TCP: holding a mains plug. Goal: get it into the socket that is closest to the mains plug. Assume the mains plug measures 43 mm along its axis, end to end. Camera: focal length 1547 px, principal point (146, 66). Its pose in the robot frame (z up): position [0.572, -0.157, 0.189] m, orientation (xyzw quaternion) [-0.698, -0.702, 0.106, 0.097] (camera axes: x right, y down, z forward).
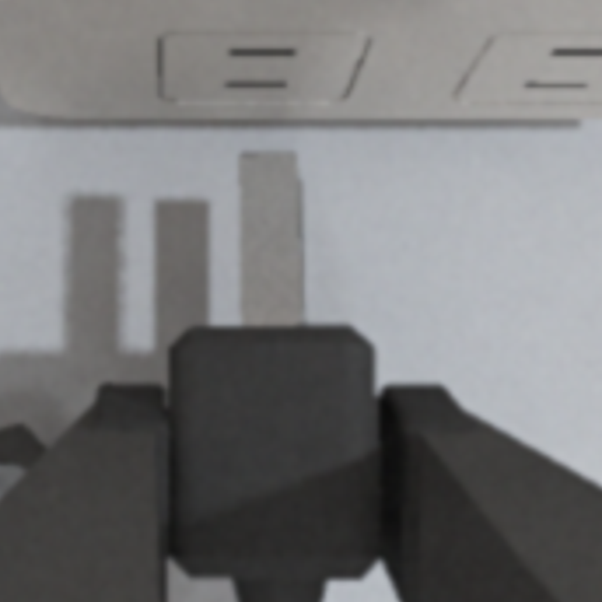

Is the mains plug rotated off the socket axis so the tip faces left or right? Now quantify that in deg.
0.0°

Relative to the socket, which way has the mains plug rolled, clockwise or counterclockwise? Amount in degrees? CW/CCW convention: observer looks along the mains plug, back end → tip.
counterclockwise, 6.8°

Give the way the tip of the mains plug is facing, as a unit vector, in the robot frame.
[-1.00, 0.00, 0.00]

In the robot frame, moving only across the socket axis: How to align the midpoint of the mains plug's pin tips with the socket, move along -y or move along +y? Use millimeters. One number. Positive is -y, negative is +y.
1.6

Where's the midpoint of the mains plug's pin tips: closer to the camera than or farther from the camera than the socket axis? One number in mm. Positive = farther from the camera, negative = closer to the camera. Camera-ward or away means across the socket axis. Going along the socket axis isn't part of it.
6.4

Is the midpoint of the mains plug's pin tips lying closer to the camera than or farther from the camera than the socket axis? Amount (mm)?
farther, 6.4 mm

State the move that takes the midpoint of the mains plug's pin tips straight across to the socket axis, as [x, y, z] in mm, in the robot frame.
[0.0, -1.6, 6.3]

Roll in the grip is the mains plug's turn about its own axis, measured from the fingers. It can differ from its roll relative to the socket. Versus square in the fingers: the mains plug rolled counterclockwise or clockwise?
counterclockwise
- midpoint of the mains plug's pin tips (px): (271, 165)
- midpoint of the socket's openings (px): (258, 69)
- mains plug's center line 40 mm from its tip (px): (278, 542)
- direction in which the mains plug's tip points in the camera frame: [0.00, -0.96, 0.28]
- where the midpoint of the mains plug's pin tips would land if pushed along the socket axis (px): (269, 85)
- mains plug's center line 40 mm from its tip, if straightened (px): (278, 542)
